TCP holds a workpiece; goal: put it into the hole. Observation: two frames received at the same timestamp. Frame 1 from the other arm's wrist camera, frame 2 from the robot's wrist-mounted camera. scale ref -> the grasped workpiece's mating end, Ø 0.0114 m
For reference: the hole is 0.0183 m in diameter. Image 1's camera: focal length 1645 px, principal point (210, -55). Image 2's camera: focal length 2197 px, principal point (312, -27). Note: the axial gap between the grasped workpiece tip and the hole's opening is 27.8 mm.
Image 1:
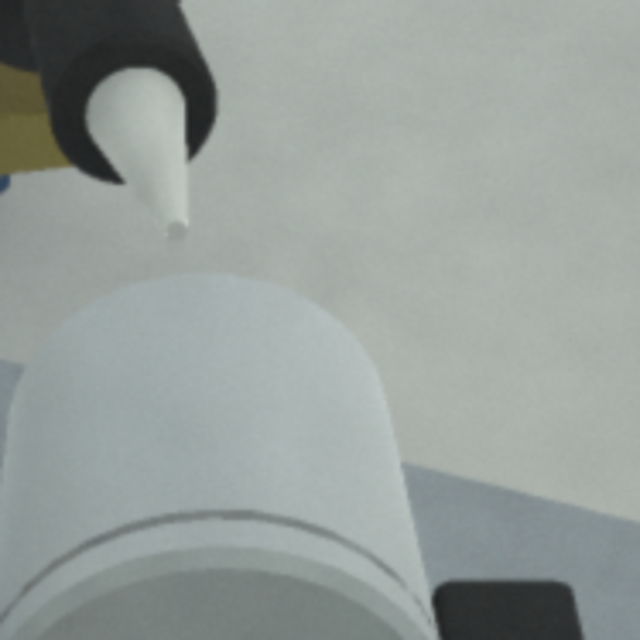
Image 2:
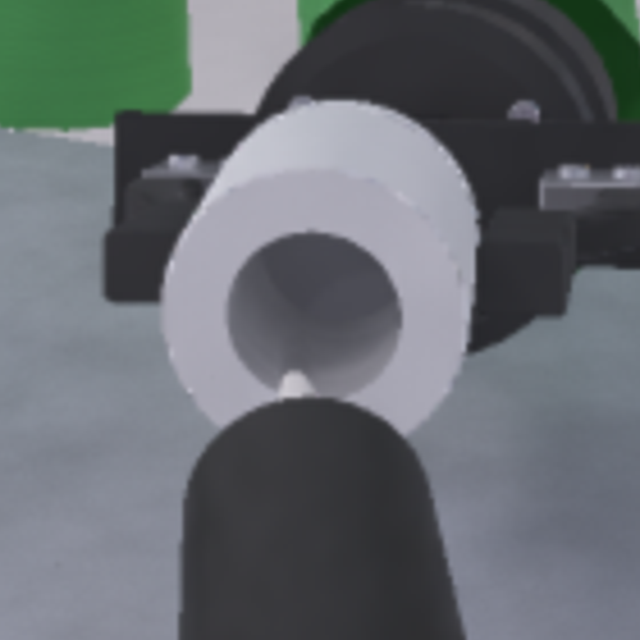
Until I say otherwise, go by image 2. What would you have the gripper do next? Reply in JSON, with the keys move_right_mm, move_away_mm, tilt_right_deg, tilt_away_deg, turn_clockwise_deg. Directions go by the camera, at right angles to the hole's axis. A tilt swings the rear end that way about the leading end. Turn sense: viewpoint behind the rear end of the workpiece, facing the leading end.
{"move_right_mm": -0.4, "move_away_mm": 3.0, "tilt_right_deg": -9, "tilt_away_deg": 1, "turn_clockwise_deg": 0}
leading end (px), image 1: (176, 231)
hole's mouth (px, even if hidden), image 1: (198, 432)
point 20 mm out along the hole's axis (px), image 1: (191, 298)
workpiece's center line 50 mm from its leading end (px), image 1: (109, 35)
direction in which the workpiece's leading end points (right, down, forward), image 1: [0.19, 0.34, -0.92]
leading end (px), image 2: (294, 384)
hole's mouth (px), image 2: (313, 317)
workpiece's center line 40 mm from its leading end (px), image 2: (315, 583)
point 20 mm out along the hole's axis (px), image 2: (291, 383)
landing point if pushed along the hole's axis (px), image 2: (326, 292)
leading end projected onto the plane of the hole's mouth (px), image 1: (183, 407)
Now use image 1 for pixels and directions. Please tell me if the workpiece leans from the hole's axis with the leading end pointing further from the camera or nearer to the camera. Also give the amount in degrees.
nearer, 1°
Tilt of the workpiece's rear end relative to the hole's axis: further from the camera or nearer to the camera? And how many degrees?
further, 1°
